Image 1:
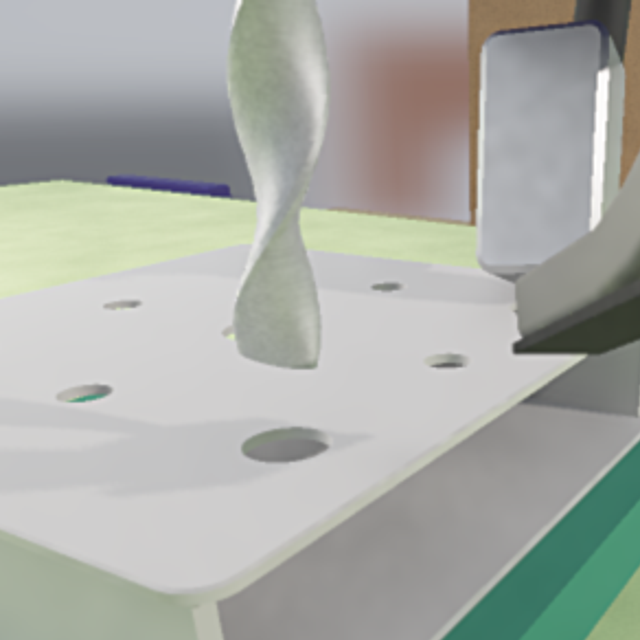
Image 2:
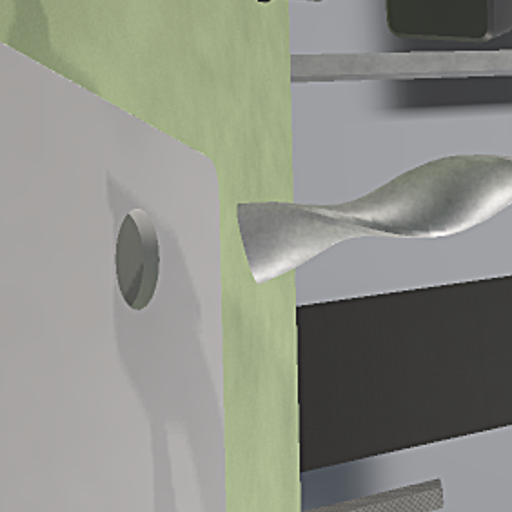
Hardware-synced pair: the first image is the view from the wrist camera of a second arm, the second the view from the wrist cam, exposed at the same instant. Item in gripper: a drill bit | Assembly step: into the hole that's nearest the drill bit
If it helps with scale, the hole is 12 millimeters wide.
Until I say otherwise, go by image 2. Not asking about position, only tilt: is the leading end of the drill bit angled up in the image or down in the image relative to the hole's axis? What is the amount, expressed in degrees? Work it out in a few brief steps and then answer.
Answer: Leading end at (248, 244)
30 mm back along its center line: (482, 187)
If it were straight, that would be at (486, 218)
The difference has a component of 30.9 px up in the image
At about 7.05 px/mm, that's 30.9 / 7.05 = 4.4 mm
Its back end leans asin(4.4 / 30) = 8° that way, so its leading end points down in the image
=> 8° down
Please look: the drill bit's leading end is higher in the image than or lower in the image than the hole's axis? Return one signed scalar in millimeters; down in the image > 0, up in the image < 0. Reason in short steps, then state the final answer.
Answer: Leading end at (248, 244), hole at (139, 258)
Gap along the axis ≈ 11.6 mm
Pushed straight in, it lands at (139, 256)
Its miss has a component of 2.2 px up in the image
Scale that way ≈ 8.42 px/mm
Offset = 2.2 / 8.42 = 0.3 mm
=> -0.3
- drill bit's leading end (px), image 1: (277, 359)
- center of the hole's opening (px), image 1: (287, 444)
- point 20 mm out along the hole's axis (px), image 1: (267, 290)
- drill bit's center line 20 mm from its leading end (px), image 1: (278, 189)
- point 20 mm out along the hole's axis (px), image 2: (321, 238)
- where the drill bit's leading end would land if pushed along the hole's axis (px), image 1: (288, 444)
